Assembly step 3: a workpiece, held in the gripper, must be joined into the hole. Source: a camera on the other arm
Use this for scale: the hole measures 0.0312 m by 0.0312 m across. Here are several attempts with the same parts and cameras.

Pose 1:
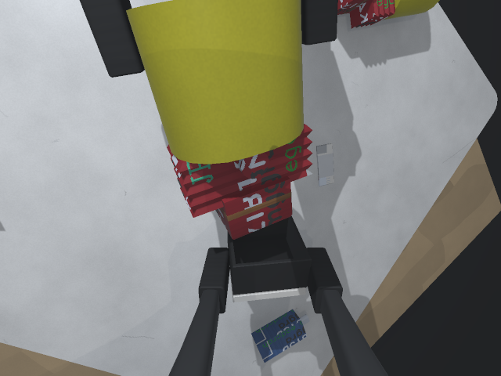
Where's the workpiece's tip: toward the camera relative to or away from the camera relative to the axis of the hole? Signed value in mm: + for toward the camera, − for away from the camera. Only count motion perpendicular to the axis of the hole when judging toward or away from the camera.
-2.3

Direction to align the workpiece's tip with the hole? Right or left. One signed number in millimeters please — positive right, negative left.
7.6

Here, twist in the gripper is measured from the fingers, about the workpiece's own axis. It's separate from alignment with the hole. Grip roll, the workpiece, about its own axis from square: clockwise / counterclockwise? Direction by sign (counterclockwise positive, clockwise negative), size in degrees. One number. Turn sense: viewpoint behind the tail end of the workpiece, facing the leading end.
16

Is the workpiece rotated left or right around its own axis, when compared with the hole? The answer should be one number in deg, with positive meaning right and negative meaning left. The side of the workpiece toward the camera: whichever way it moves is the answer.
16

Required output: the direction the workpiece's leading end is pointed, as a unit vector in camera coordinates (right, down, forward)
[0.13, 0.83, 0.55]

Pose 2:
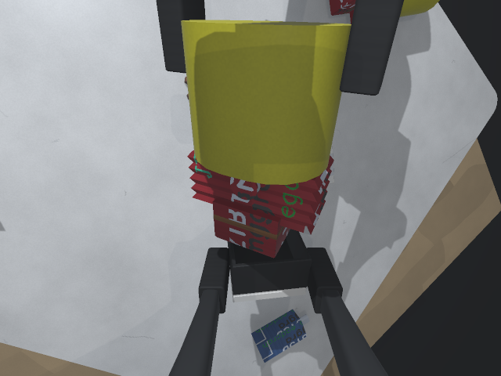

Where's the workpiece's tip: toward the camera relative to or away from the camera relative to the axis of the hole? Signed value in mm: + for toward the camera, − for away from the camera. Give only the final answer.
1.6

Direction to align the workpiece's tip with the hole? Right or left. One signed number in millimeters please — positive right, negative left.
3.9

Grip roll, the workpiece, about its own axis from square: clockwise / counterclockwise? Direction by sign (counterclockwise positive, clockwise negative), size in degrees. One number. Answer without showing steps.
0

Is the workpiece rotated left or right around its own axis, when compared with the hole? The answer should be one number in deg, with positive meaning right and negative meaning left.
-34

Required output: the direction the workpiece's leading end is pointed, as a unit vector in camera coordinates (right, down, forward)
[-0.02, 0.84, 0.54]

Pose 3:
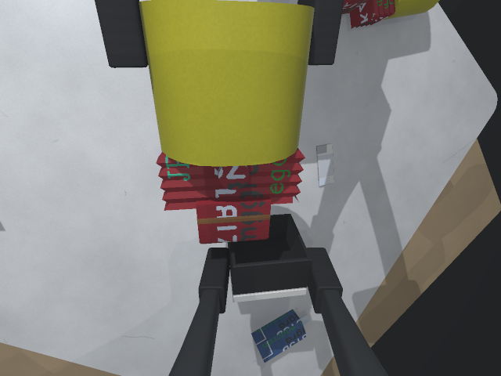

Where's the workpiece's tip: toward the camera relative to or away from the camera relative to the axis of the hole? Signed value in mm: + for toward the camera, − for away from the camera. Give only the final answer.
1.7

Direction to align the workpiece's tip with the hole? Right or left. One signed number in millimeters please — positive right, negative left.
15.6

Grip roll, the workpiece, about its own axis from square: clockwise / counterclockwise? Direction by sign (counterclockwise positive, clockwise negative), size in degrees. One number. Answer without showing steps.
-9

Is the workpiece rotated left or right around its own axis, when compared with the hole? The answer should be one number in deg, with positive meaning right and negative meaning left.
0

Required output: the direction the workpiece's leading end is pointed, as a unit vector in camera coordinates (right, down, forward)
[-0.02, 0.86, 0.50]

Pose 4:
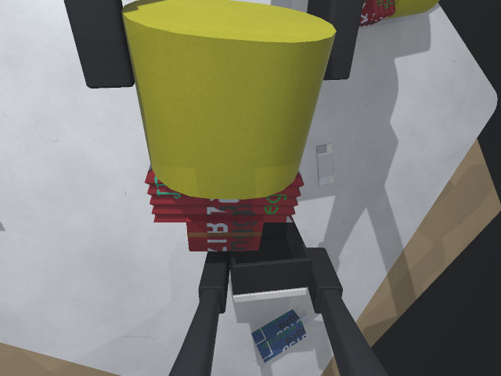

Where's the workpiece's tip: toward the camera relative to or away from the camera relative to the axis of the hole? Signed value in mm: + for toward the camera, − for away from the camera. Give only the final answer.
3.3

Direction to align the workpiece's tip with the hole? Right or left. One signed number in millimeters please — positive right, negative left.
19.1

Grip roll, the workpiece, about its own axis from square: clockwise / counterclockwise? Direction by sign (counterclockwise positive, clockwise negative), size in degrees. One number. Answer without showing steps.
-13

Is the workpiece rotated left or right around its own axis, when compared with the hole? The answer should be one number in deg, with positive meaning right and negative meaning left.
-3

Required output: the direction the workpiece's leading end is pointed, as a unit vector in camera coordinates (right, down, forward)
[-0.09, 0.74, 0.67]

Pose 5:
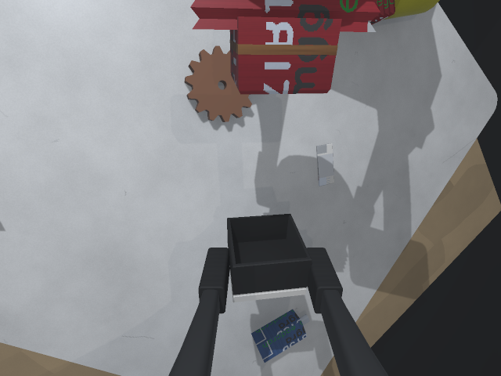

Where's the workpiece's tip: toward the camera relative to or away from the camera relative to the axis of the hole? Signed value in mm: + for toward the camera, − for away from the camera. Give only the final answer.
1.5

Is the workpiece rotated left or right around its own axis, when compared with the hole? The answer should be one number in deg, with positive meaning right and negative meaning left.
0

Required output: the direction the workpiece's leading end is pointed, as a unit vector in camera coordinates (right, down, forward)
[-0.02, 0.86, 0.51]

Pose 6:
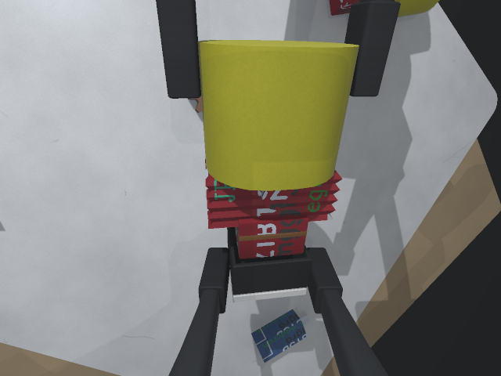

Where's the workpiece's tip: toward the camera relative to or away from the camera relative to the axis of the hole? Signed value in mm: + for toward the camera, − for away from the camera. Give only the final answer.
0.0

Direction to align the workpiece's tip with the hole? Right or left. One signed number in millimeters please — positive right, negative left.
0.0

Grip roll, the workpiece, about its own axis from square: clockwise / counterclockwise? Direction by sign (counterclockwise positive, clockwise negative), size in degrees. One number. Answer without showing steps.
0

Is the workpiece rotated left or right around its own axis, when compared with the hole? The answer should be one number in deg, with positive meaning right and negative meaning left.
0

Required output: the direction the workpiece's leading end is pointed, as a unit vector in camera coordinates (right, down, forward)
[-0.02, 0.86, 0.50]

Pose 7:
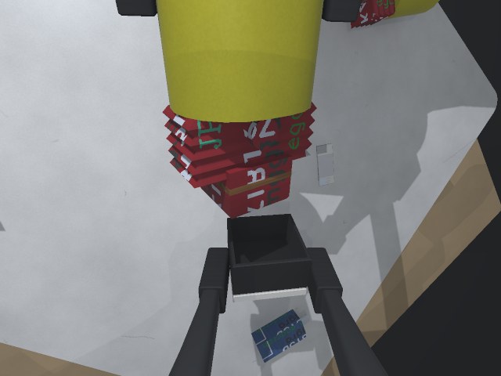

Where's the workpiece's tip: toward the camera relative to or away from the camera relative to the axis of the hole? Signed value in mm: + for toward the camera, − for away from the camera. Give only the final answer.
-0.3

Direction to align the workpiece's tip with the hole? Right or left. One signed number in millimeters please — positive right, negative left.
10.9

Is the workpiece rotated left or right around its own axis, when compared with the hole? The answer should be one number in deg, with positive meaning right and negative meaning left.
25

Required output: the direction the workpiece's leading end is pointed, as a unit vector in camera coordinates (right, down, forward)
[-0.01, 0.87, 0.50]

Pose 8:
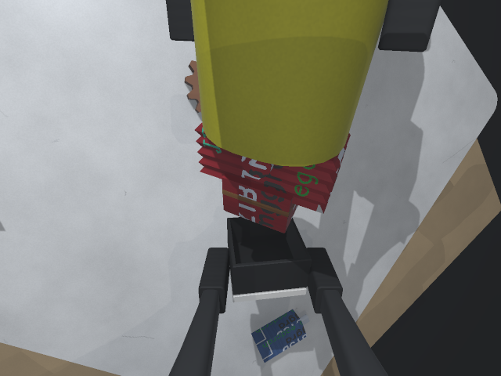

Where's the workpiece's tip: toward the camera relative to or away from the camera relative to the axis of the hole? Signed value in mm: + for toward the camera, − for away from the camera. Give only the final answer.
-3.4

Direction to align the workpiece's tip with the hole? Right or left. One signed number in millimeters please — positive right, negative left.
0.8

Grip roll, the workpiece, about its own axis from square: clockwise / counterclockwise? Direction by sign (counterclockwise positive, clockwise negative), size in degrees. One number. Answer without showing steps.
-1

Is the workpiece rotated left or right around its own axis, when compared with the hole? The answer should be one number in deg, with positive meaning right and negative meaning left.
-33

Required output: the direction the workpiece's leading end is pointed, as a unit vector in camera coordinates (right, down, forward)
[-0.03, 0.74, 0.67]
